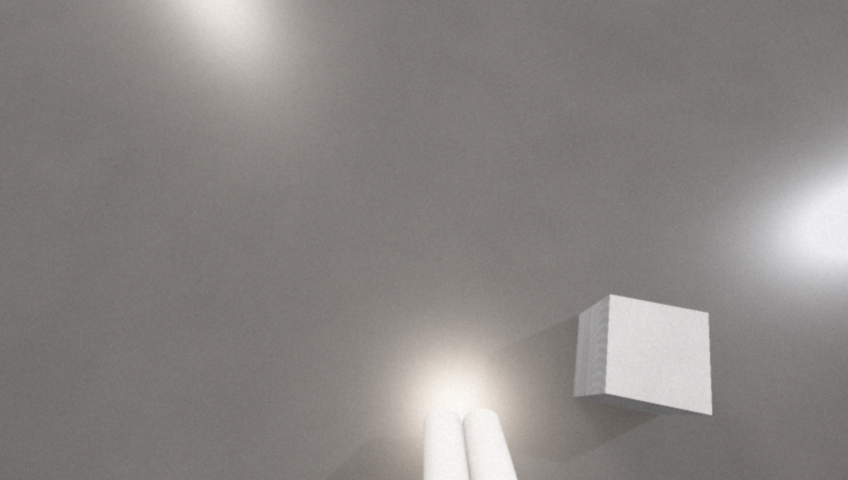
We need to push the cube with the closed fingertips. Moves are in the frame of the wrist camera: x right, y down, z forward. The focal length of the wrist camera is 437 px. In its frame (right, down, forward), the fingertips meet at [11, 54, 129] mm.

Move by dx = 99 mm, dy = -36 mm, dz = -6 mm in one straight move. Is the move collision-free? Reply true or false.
false

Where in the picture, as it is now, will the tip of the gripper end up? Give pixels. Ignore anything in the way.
[816, 302]
